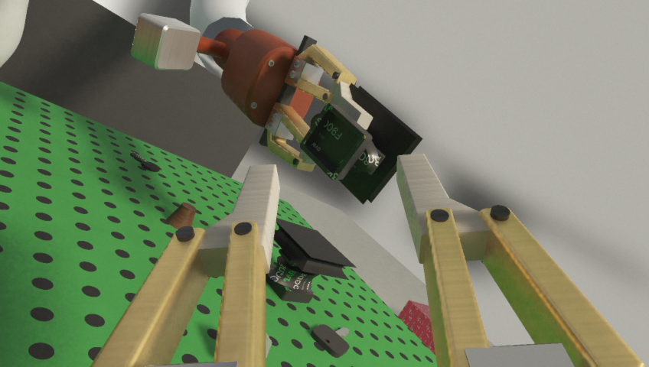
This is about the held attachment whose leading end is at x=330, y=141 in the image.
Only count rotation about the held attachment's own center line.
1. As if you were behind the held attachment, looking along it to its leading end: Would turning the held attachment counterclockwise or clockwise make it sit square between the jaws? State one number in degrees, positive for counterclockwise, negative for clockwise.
-10
